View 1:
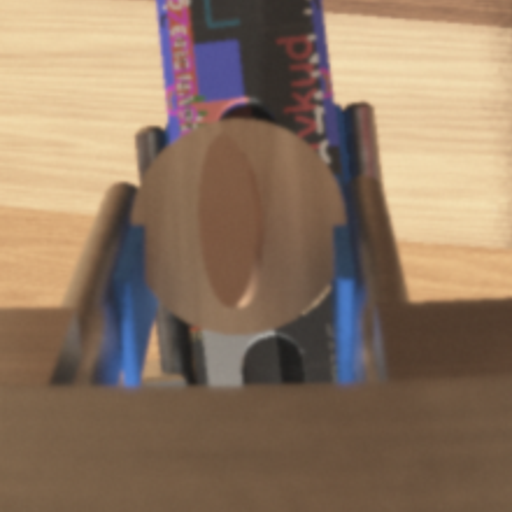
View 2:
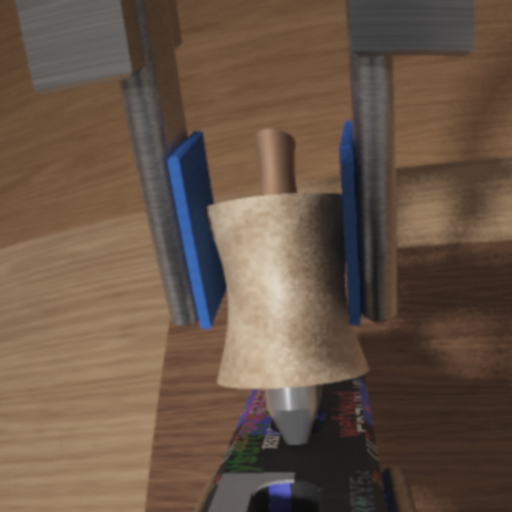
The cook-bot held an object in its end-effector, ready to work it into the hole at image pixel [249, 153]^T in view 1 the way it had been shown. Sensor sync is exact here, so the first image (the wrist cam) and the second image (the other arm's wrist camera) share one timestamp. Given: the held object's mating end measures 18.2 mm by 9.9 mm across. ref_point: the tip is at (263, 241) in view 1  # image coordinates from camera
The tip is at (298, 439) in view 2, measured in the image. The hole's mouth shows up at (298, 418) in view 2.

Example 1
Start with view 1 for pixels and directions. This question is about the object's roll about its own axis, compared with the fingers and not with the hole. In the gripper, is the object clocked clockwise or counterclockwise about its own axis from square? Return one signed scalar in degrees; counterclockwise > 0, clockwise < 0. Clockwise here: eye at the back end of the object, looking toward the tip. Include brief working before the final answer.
Across its tip, its midline runs from (262, 219) to (265, 263)
Square in the fingers, that would run from (263, 219) to (264, 263)
So it's rolled about 2° counterclockwise
=> +2
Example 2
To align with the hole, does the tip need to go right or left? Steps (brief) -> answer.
Tip at (263, 241), hole at (249, 153)
Gap along the axis ≈ 1.2 mm
Pushed straight in, it lands at (264, 241)
Its miss has a component of 14.8 px right
Scale that way ≈ 5.5 px/mm
Offset = 14.8 / 5.5 = 2.7 mm
=> Left
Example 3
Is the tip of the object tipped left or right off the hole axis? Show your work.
Tip at (263, 241)
50 mm back along its center line: (234, 224)
If it were straight, that would be at (256, 261)
The difference has a component of 22.6 px left
At about 7.56 px/mm, that's 22.6 / 7.56 = 3.0 mm
Its back end leans asin(3.0 / 50) = 3° that way, so its tip points right
=> Right
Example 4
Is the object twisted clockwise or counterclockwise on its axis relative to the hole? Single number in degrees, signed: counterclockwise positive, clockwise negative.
-3
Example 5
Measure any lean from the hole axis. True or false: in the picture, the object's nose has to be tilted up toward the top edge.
True
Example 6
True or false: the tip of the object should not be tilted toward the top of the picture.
False
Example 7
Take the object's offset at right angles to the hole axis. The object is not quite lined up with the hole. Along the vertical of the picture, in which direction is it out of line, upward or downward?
Downward
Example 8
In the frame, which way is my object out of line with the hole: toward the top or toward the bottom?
bottom
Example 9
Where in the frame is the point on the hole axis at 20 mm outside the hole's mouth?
(245, 149)
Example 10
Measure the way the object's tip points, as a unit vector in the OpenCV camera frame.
[0.09, 0.14, 0.99]
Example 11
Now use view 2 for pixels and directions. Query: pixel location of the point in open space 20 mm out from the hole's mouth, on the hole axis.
(295, 330)
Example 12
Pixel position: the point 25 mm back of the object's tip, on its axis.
(288, 312)
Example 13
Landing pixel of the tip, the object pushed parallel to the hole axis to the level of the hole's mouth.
(298, 445)
